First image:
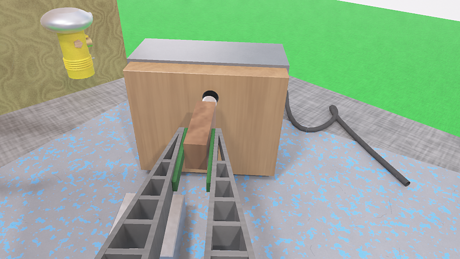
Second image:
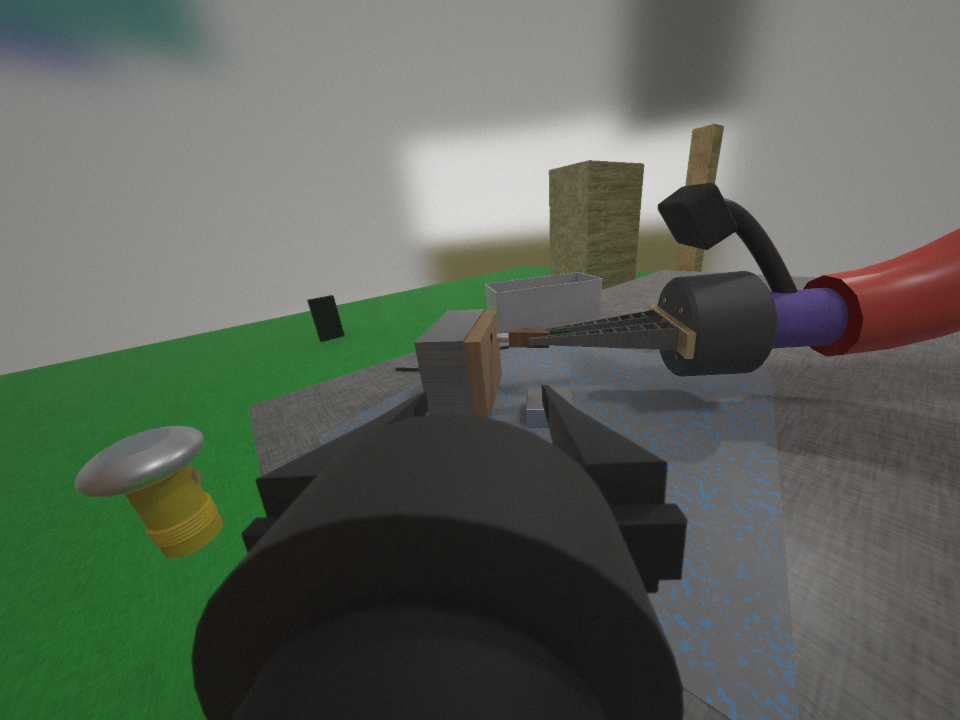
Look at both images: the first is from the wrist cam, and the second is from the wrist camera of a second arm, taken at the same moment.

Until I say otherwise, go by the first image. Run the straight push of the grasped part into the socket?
No. Tilt the grasped part's back end 2.3° toward the viewer, pivoting on its tip. Then slide it straight in.
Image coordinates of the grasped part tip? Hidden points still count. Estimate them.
[209, 101]
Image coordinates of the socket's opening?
[210, 97]
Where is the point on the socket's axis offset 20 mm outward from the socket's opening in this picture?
[207, 115]
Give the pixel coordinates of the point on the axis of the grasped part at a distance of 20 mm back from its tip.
[204, 121]
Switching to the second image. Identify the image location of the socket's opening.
[491, 338]
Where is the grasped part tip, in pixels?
[497, 337]
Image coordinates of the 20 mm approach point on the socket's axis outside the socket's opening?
[512, 337]
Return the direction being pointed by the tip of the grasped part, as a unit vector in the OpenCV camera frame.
[-0.98, -0.03, 0.20]
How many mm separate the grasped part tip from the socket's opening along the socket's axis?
5 mm
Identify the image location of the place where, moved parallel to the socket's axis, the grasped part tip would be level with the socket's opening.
[491, 338]
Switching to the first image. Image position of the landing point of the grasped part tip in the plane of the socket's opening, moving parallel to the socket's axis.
[210, 97]
